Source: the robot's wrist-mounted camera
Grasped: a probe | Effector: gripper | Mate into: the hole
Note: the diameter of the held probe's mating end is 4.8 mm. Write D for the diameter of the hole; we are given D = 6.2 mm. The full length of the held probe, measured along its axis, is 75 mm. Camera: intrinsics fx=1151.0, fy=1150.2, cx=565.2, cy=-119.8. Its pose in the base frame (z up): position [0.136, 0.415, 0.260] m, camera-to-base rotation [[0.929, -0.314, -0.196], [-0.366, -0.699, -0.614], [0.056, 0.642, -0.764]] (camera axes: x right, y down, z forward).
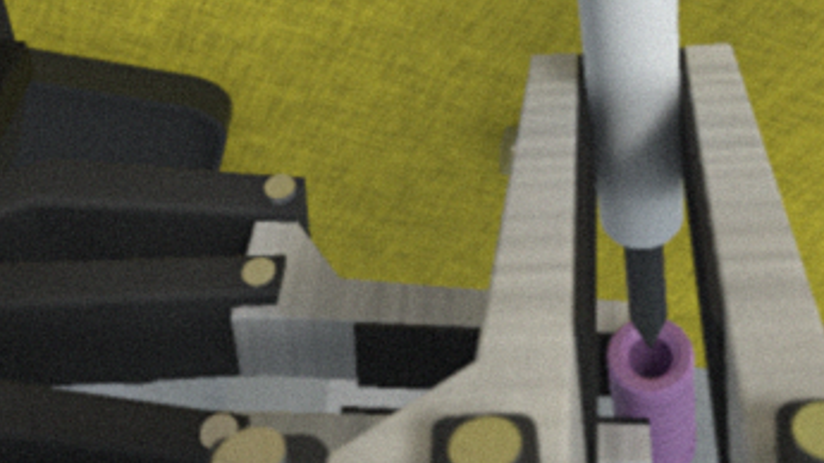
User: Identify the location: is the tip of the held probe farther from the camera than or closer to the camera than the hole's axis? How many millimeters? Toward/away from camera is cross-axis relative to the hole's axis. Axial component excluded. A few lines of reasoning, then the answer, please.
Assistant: Tip at (650, 346), hole at (650, 353)
Gap along the axis ≈ 7.3 mm
Pushed straight in, it lands at (652, 378)
Its miss has a component of 25.2 px closer to the camera
Scale that way ≈ 6.98 px/mm
Offset = 25.2 / 6.98 = 3.6 mm
=> closer, 3.6 mm

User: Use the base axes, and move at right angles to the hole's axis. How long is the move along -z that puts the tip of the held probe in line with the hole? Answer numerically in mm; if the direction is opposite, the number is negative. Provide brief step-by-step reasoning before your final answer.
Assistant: Move right ≈ -0.1 mm, along [0.96, -0.29, 0.04]
Move farther from the camera ≈ 3.6 mm, along [0.02, -0.08, -1.00]
z: -0.1 × 0.04 + 3.6 × -1.0 = -3.6 mm
=> +3.6

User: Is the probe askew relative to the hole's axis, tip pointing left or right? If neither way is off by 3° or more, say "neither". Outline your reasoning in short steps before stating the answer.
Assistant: Tip at (650, 346)
50 mm back along its center line: (632, 73)
If it were straight, that would be at (630, 71)
The difference has a component of 1.4 px right
At about 9.73 px/mm, that's 1.4 / 9.73 = 0.1 mm
Its back end leans asin(0.1 / 50) = 0° that way
=> neither

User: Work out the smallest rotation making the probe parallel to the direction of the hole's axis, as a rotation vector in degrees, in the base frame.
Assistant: [0, 0, 0]

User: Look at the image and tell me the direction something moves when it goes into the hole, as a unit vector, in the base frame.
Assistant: [-0.29, -0.95, 0.07]
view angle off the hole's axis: 32°
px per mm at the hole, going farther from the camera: 6.8
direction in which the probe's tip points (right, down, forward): [0.08, 0.80, 0.59]
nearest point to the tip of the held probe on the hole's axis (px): (647, 321)
